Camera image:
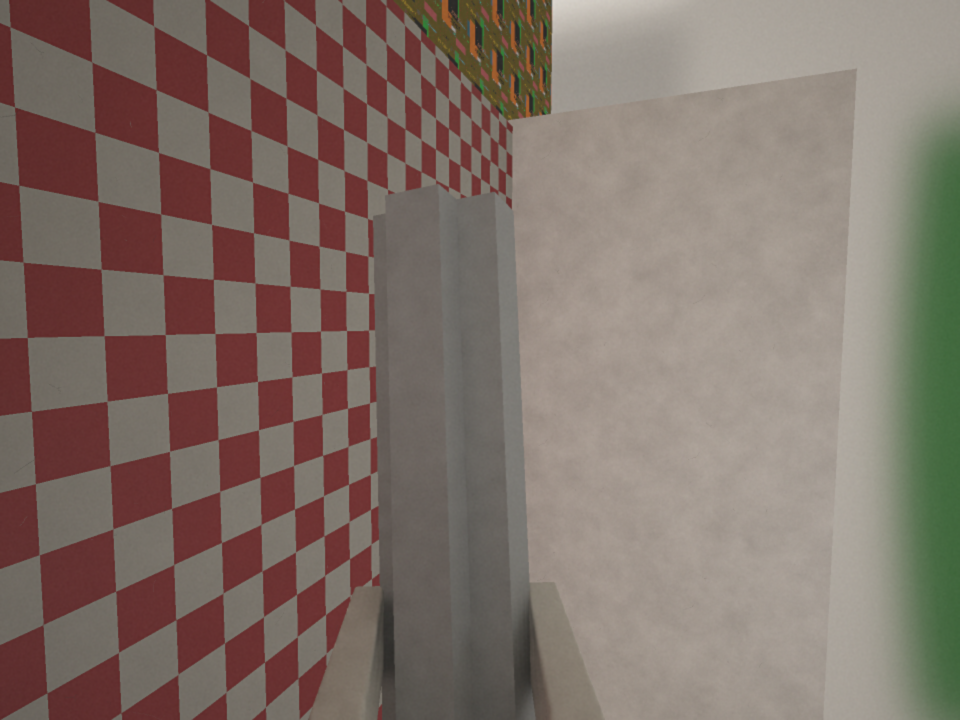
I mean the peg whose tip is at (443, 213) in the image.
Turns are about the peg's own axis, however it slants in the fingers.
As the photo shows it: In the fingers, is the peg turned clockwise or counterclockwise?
Counterclockwise

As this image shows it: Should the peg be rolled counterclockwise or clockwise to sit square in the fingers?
Clockwise

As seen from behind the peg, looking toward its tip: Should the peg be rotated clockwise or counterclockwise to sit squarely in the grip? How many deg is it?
25 degrees clockwise
